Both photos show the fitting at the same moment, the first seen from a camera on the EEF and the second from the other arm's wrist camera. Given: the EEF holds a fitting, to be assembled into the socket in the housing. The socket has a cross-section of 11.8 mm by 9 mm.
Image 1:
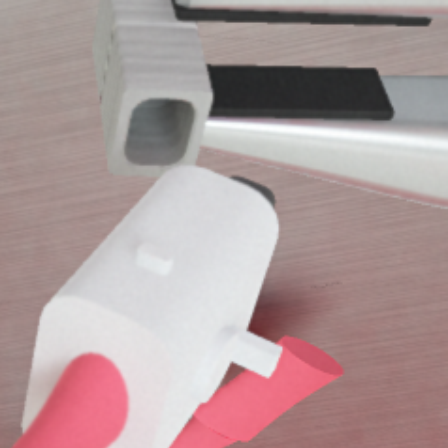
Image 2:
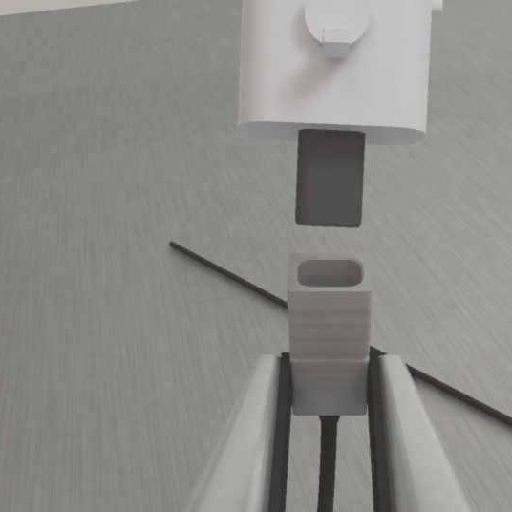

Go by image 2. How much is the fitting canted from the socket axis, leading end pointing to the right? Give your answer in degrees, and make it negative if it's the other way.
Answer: -2
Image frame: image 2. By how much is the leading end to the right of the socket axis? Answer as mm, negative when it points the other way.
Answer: 0
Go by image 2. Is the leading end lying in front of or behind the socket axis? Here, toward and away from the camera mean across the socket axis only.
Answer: In front
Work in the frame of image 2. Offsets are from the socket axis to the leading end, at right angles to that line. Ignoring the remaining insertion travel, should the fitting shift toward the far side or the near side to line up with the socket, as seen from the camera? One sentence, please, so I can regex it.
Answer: It should shift toward the far side.
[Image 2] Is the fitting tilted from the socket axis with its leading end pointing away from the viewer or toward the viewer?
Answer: Toward
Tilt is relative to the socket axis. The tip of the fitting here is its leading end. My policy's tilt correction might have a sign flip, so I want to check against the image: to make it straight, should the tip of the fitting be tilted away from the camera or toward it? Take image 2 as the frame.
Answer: The tip should be tilted away from the camera.
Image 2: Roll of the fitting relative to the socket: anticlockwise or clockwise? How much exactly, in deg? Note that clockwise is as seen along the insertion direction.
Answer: 0 deg
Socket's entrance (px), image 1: [159, 134]
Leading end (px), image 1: [244, 210]
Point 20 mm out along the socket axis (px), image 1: [176, 229]
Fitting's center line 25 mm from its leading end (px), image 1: [163, 312]
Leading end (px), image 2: [328, 225]
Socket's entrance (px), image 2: [329, 271]
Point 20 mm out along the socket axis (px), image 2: [329, 172]
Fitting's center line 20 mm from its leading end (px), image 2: [333, 98]
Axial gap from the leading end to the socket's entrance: 16 mm
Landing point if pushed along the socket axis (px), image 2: [328, 303]
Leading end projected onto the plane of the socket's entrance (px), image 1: [228, 138]
